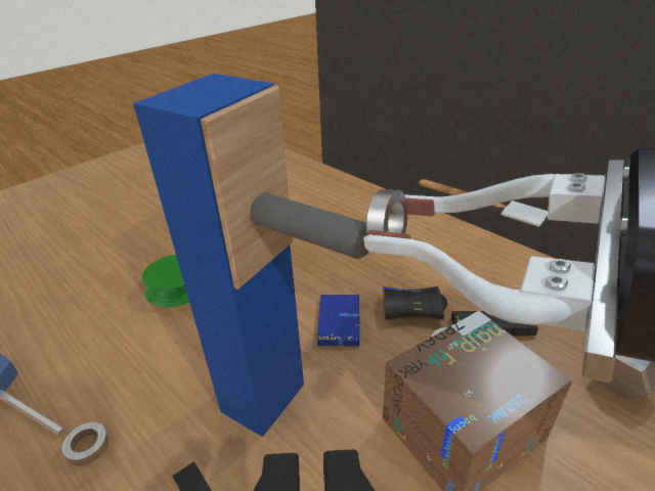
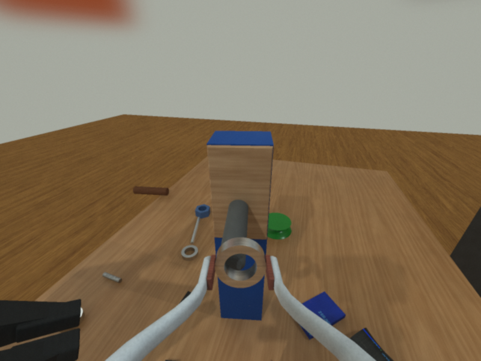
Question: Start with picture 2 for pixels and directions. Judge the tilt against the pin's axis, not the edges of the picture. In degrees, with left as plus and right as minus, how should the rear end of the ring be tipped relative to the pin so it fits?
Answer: +3°
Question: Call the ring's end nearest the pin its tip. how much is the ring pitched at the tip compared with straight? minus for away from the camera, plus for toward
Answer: -10°
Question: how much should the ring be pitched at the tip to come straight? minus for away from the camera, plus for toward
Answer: +10°
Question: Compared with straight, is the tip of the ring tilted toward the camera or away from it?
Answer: The tip is tilted 10° away from the camera.
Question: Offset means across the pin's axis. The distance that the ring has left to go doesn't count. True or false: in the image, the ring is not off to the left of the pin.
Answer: True
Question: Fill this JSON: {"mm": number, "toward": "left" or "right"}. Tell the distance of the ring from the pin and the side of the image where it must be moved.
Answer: {"mm": 4, "toward": "left"}
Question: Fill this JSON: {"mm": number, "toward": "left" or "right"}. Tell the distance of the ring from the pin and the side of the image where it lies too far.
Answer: {"mm": 4, "toward": "right"}
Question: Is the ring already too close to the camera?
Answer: Yes
